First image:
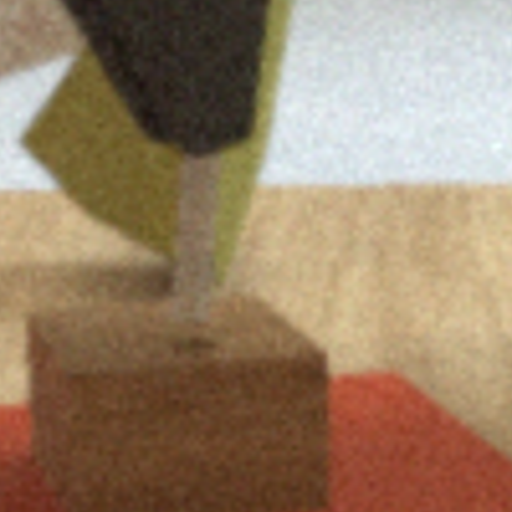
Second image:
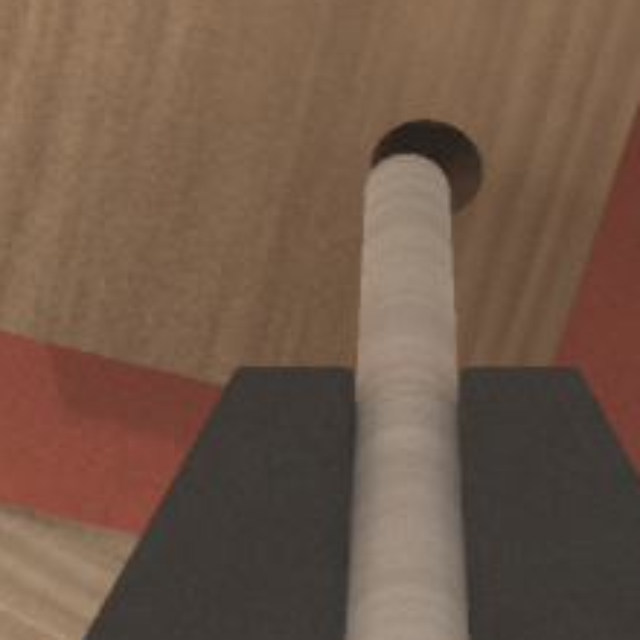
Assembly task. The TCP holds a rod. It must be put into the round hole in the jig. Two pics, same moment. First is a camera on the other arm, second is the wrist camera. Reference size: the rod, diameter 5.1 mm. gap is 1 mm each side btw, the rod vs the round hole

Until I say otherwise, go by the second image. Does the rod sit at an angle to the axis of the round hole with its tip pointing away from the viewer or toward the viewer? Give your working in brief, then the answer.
Tip at (407, 190)
30 mm back along its center line: (407, 455)
If it were straight, that would be at (364, 500)
The difference has a component of 48.2 px toward the viewer
At about 17.34 px/mm, that's 48.2 / 17.34 = 2.8 mm
Its back end leans asin(2.8 / 30) = 5° that way, so its tip points away from the viewer
=> Away
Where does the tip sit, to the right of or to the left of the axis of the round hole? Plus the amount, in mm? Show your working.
Tip at (407, 190), round hole at (426, 169)
Gap along the axis ≈ 3.2 mm
Pushed straight in, it lands at (410, 165)
Its miss has a component of 16.4 px to the left
Scale that way ≈ 16.18 px/mm
Offset = 16.4 / 16.18 = 1.0 mm
=> Left, 1.0 mm
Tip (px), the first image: (189, 321)
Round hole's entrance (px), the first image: (192, 344)
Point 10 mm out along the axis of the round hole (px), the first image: (189, 274)
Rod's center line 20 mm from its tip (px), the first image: (200, 180)
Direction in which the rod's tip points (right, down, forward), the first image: [-0.07, 0.94, 0.34]
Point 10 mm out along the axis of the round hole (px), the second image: (416, 253)
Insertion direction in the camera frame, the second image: [0.07, -0.40, 0.92]
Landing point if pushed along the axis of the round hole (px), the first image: (190, 343)
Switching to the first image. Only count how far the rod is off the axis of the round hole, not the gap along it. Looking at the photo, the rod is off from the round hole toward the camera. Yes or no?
No
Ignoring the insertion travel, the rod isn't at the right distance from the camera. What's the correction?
Bring it closer to the camera.
